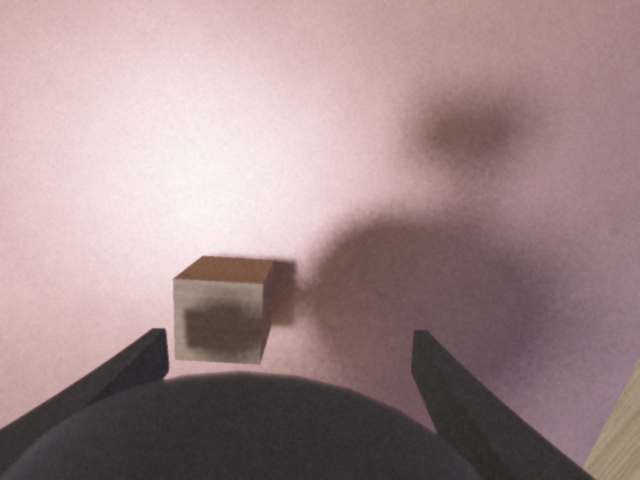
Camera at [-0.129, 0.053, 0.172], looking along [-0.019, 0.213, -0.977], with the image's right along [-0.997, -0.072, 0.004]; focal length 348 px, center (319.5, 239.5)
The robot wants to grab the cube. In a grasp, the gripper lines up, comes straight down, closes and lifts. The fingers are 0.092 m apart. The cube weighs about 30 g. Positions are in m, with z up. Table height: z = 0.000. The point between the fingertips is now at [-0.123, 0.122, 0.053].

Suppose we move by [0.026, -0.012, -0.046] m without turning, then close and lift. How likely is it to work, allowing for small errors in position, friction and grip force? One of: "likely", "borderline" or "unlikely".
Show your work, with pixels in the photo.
Open fingertips: [154, 275] and [339, 276]
Their height above the table: 0.006 m
Way in: clear.
The fingers overlap it by 0.031 m from their tips.
Width at the pads: 0.037 m
Once gripped, the pads press on it head-on.
Weight: about 30 g
Center of mass: [228, 305], 0.013 m horizontally from the middle of where it's gripped
The pads can hold that.
Answer: likely

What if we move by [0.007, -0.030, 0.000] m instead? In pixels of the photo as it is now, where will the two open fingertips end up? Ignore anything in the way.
[146, 270] and [403, 272]

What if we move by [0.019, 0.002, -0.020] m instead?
[143, 326] and [356, 328]
